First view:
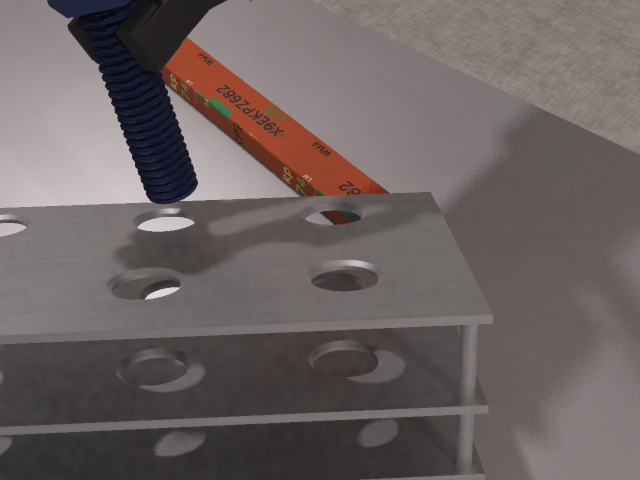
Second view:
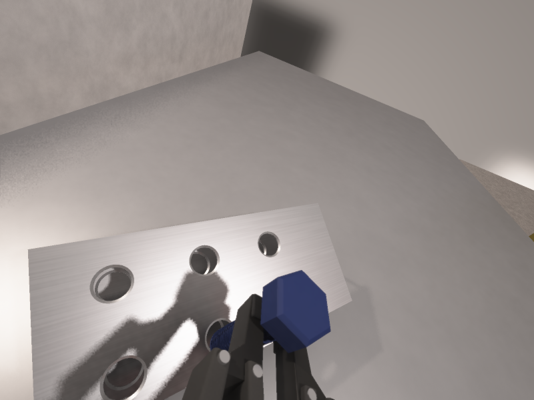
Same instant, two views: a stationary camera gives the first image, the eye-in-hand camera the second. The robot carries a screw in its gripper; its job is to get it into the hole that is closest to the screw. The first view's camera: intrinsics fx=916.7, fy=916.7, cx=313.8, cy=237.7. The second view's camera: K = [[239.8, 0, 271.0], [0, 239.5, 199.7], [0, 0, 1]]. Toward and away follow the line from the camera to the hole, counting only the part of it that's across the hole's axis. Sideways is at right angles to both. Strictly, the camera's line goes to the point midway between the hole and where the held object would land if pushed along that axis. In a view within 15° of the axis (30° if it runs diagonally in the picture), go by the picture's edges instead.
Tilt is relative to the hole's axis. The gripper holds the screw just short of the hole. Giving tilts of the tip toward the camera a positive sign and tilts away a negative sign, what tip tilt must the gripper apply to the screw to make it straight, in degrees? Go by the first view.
+13°

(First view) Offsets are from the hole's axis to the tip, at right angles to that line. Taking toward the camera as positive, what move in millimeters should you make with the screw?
2.8 mm

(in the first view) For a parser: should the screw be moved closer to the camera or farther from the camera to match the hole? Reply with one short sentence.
It should be moved closer to the camera.

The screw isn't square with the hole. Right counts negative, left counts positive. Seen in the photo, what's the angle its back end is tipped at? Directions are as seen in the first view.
13°

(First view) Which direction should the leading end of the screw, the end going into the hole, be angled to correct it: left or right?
left

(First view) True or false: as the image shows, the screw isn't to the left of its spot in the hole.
True

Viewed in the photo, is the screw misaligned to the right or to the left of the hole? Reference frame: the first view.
Right
